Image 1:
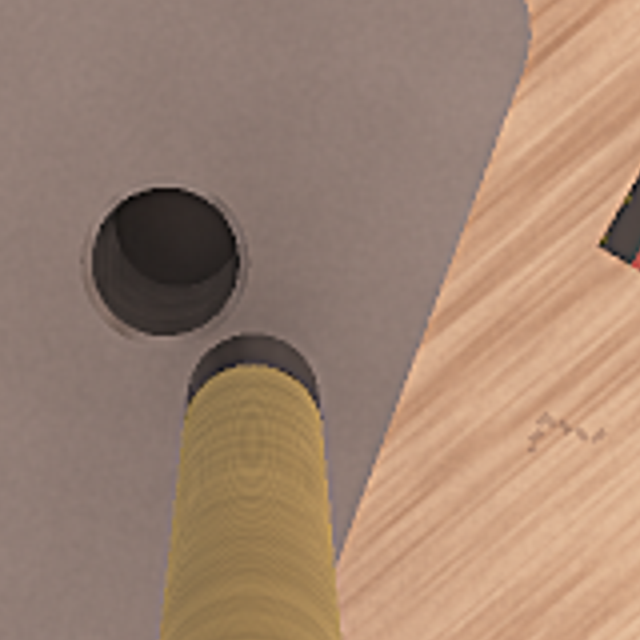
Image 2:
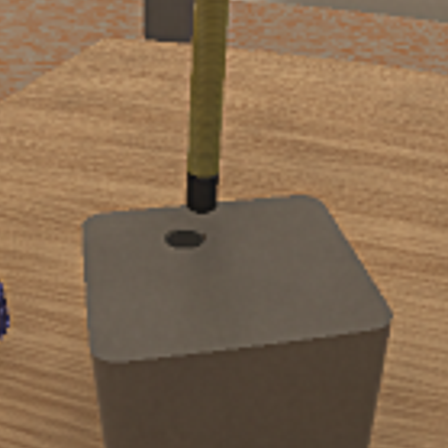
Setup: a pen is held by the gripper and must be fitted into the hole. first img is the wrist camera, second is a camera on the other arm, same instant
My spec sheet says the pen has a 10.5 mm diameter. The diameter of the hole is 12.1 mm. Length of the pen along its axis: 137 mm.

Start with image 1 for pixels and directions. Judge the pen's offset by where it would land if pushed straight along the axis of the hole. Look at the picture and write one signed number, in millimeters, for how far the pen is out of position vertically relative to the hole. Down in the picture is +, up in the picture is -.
+10 mm
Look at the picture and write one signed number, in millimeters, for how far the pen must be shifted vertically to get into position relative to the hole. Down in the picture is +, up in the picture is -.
-10 mm
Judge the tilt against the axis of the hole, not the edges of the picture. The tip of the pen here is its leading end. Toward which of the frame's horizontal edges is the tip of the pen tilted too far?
Toward the top edge
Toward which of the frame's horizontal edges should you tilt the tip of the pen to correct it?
Toward the bottom edge
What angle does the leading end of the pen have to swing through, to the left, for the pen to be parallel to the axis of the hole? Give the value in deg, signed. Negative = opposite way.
-0.1
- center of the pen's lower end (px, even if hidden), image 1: (253,397)
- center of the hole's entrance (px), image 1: (165,262)
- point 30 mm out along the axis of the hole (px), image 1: (151,303)
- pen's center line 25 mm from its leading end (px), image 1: (252,468)
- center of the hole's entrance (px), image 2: (185,237)
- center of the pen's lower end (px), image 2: (201,208)
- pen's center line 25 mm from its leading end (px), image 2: (204,137)
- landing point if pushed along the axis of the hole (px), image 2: (201,219)
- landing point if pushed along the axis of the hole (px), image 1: (253,389)
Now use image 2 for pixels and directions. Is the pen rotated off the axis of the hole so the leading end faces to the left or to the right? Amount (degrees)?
left, 3.2°
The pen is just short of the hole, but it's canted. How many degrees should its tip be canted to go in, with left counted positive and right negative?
-3.2°
